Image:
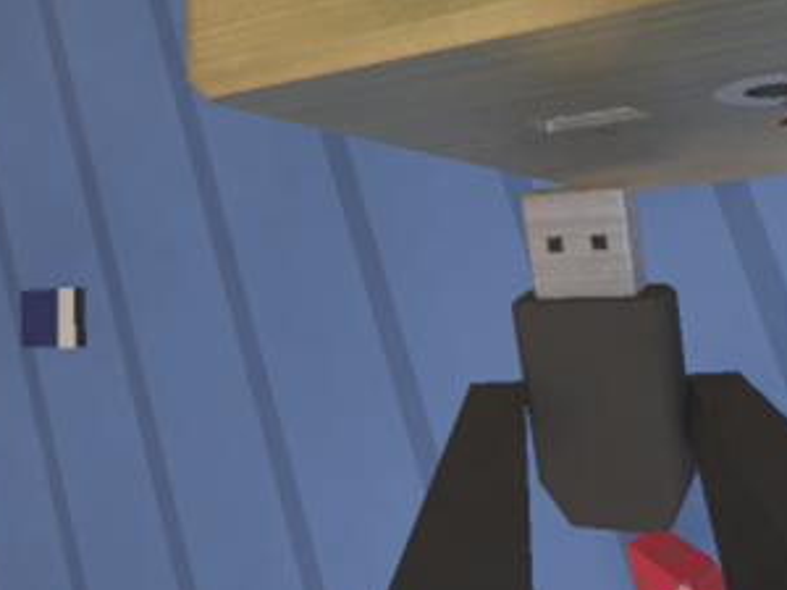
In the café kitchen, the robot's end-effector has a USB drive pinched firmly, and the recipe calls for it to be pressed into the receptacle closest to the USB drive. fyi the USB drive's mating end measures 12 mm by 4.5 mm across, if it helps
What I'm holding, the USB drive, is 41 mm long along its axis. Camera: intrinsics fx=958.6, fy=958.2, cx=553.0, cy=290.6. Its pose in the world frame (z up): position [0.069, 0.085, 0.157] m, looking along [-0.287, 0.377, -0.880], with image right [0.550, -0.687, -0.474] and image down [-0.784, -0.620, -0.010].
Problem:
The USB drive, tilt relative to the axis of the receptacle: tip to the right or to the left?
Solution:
left

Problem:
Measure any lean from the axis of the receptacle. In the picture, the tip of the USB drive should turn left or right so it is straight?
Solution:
right

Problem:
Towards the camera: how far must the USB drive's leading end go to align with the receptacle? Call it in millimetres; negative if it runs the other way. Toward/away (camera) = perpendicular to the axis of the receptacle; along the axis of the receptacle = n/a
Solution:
-0.7

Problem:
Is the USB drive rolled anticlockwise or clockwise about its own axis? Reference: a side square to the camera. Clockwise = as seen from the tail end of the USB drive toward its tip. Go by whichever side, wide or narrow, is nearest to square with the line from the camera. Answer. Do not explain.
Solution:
anticlockwise

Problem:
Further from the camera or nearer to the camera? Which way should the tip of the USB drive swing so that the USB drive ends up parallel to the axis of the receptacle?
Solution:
further

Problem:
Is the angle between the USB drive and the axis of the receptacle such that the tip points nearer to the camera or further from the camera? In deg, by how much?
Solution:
nearer, 16.6°

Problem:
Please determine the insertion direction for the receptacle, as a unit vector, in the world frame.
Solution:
[0.75, 0.66, 0.00]

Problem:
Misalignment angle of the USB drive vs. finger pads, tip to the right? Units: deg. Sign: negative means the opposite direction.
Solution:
-6.2

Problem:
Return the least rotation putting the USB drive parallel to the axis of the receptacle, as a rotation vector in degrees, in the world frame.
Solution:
[-11, 13, 3]

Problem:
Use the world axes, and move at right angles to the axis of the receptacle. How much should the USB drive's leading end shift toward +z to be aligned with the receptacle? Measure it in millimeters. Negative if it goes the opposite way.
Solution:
-1.3

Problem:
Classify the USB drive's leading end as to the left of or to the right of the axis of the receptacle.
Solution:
left

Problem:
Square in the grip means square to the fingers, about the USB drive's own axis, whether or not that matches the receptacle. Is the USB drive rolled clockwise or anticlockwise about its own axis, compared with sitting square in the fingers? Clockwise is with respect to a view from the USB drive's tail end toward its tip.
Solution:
anticlockwise
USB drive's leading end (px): (577, 188)
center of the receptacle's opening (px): (587, 119)
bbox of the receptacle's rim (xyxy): [525, 107, 649, 131]
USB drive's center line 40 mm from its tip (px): (621, 515)
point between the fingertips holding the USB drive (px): (604, 391)
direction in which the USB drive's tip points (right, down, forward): [-0.14, -0.96, -0.25]
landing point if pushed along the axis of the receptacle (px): (574, 119)
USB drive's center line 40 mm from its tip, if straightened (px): (593, 554)
